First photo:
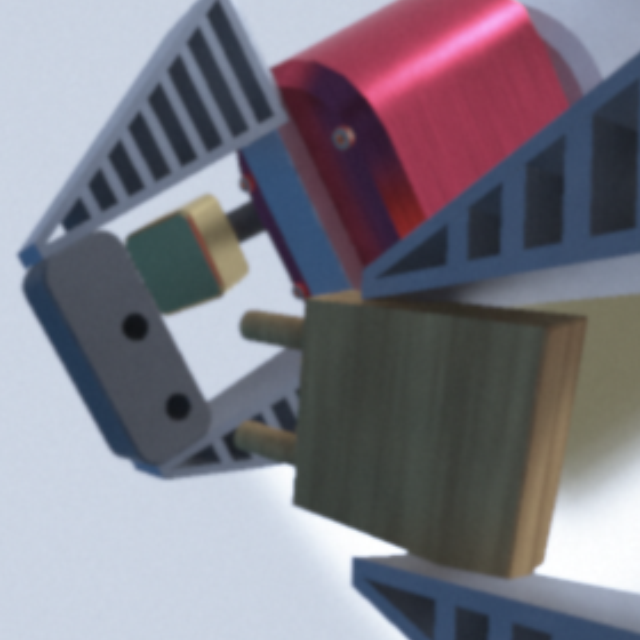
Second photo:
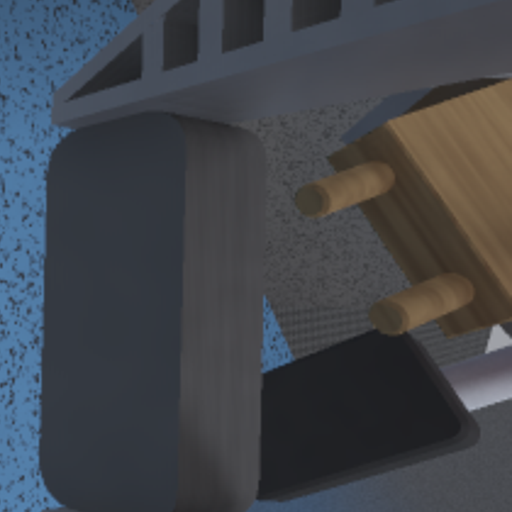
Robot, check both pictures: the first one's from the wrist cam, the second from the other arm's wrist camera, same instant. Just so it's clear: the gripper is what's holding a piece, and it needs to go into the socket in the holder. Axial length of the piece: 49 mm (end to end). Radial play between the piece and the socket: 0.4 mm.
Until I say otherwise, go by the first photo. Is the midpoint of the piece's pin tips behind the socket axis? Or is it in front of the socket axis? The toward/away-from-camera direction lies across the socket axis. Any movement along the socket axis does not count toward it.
Behind
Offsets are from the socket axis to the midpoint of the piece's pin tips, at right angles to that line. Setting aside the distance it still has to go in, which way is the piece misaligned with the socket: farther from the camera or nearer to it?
Farther
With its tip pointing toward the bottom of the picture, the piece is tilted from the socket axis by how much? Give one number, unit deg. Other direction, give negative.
-13
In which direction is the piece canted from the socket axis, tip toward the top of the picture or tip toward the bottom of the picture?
Up
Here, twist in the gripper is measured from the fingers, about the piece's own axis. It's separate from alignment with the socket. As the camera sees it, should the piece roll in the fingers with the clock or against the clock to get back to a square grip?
with the clock
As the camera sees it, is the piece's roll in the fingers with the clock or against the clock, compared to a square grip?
against the clock
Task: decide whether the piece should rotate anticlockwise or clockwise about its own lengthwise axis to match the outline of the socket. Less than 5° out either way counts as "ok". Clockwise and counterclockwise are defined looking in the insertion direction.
Anticlockwise
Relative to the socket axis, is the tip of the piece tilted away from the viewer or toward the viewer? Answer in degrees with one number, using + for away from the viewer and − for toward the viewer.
-17
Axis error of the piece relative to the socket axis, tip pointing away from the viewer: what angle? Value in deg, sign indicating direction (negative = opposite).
-17
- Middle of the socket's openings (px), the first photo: (157, 367)
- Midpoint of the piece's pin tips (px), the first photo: (244, 380)
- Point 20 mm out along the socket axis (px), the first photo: (203, 365)
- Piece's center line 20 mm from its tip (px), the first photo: (344, 405)
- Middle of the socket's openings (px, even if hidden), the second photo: (212, 273)
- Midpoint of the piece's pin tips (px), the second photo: (346, 259)
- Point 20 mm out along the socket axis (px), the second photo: (300, 279)
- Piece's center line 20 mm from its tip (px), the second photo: (436, 223)
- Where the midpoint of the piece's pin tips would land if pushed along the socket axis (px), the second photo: (214, 246)
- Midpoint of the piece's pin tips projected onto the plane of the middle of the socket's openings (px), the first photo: (165, 381)
